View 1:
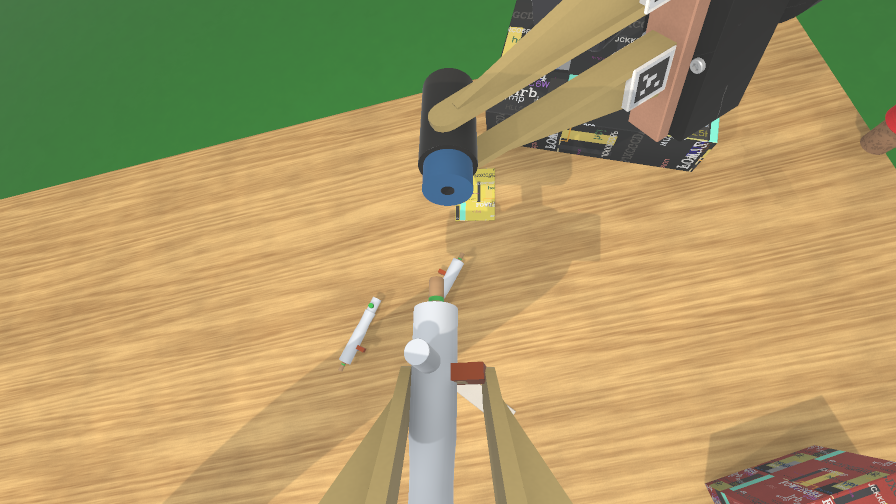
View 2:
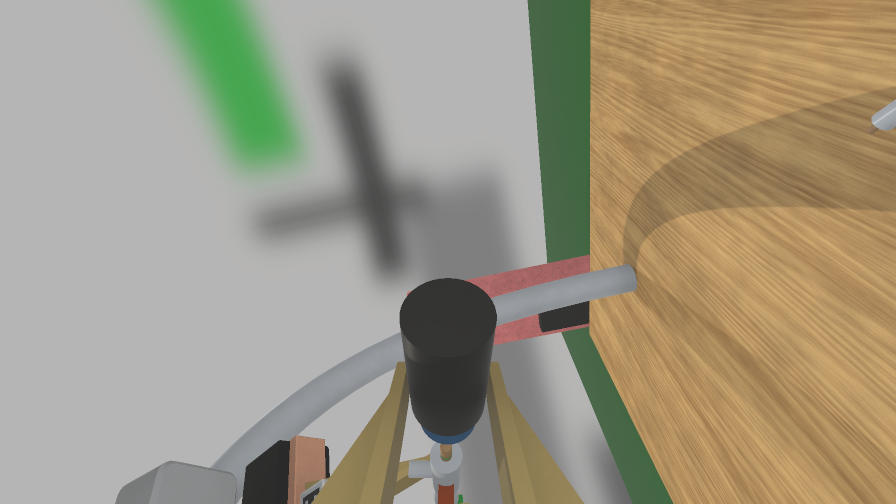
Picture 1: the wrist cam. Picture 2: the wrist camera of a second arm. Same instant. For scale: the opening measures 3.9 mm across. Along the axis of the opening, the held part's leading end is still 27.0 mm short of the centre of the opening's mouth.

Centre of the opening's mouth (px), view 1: [447, 190]
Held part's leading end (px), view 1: [436, 279]
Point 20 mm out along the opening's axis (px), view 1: [446, 254]
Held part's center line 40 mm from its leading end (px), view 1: [431, 466]
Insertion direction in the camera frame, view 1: [0.01, -0.87, 0.49]
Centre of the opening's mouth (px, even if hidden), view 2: [447, 414]
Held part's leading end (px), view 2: [446, 446]
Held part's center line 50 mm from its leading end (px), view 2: [446, 494]
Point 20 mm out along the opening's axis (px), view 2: [447, 445]
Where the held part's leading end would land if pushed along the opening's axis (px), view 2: [445, 405]
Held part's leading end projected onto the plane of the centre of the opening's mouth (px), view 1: [438, 190]
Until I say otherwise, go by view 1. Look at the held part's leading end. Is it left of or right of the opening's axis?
Left
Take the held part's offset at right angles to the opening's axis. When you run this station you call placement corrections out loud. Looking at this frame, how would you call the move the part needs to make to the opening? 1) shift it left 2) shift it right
2
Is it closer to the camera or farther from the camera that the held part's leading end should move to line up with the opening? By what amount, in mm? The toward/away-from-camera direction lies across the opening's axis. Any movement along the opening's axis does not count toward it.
Closer, 0.1 mm
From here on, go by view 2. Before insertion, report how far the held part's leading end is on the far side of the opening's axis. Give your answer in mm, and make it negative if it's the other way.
2.3
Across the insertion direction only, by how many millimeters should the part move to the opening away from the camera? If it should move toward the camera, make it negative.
-2.3 mm
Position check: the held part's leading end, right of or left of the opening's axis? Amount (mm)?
Left, 0.5 mm
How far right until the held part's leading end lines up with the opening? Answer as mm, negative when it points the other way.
0.5
